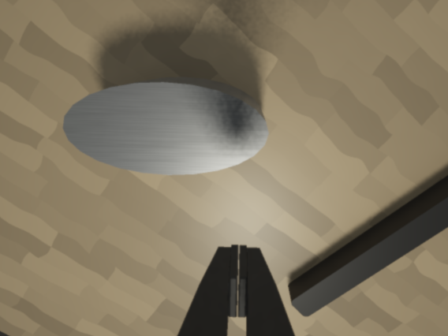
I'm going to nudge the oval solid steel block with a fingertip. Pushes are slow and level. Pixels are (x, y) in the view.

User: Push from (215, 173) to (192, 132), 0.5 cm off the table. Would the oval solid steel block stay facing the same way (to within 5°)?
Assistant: Yes
